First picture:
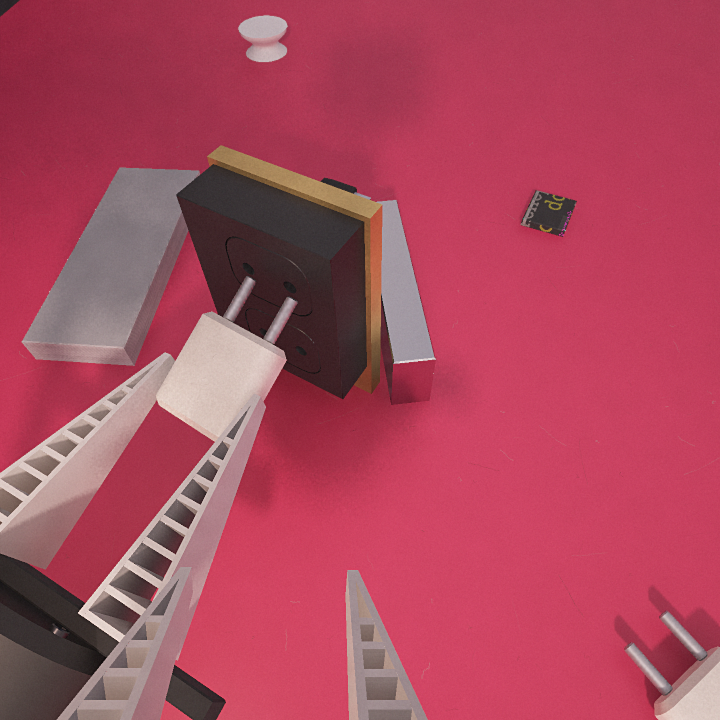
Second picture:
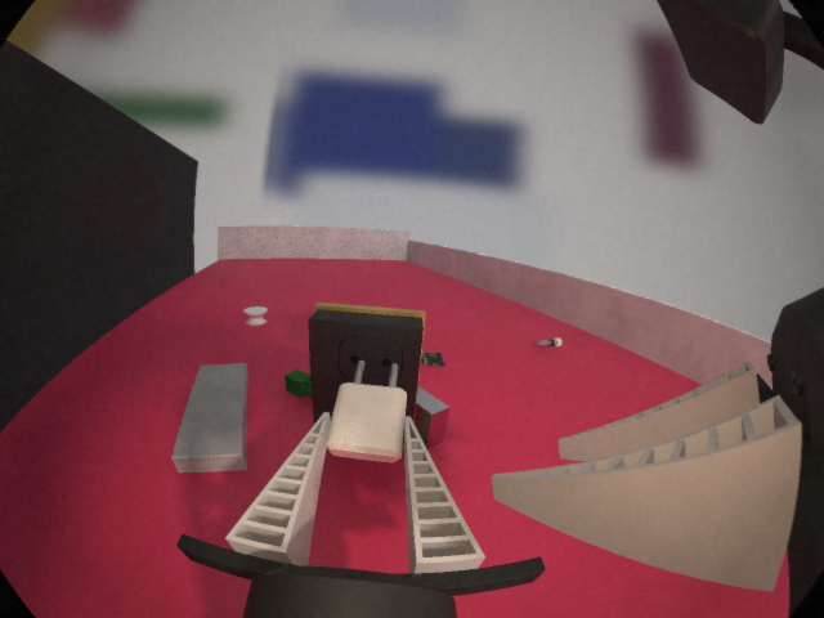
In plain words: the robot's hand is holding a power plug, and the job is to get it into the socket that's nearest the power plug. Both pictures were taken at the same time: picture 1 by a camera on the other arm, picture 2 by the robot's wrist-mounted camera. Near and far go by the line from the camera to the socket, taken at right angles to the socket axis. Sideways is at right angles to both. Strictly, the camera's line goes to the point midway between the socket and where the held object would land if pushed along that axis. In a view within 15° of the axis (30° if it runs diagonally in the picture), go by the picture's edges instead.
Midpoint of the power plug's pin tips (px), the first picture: [272, 288]
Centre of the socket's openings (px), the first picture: [268, 277]
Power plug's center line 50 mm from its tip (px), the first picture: [202, 410]
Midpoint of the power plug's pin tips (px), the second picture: [378, 363]
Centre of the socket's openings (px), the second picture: [370, 361]
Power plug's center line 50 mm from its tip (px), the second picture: [364, 445]
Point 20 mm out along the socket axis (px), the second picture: [365, 377]
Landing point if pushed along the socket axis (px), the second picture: [378, 360]
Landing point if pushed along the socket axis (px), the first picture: [279, 280]
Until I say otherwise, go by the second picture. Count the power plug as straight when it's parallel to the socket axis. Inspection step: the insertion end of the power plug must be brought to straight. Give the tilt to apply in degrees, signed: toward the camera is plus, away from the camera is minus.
-26.3°
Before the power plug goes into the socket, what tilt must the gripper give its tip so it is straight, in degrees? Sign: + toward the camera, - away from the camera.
-26.3°
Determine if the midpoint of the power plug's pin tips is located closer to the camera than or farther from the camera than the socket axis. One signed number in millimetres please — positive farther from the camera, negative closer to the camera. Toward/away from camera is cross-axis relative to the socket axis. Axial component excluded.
-2.1
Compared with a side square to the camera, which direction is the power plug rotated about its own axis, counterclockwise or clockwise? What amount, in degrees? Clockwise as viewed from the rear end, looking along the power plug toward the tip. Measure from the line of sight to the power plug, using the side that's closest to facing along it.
Counterclockwise, 7.9°
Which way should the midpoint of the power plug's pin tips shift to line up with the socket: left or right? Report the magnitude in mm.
Left, 4.7 mm
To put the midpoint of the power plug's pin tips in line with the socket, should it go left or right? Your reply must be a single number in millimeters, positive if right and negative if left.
-4.7
